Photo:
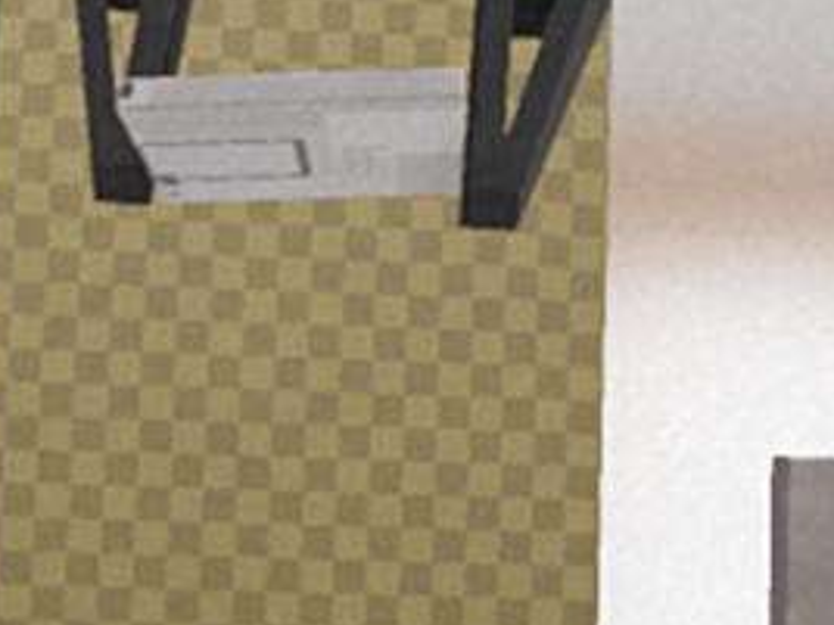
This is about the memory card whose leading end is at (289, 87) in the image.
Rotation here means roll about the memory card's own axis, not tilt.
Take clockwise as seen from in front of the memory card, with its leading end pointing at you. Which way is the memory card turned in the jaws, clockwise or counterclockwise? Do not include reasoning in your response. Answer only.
Counterclockwise

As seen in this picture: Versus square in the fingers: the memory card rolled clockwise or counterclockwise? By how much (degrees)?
Counterclockwise, 6 deg

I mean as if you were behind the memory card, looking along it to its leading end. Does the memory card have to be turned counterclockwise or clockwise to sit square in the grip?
Counterclockwise
